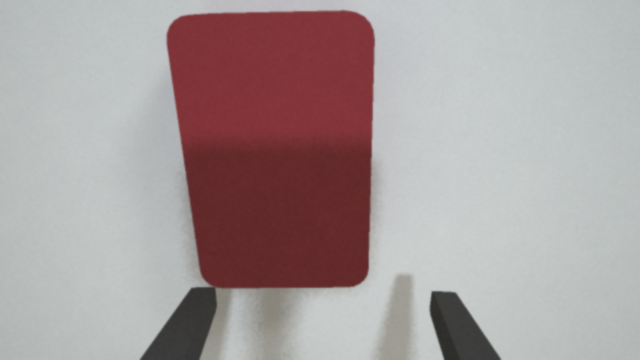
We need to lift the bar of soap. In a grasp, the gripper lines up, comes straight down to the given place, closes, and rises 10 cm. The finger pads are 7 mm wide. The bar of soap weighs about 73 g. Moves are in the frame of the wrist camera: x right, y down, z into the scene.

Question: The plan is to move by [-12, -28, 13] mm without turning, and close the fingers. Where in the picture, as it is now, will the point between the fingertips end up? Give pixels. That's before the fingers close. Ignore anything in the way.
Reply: [282, 194]

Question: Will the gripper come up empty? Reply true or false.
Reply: false
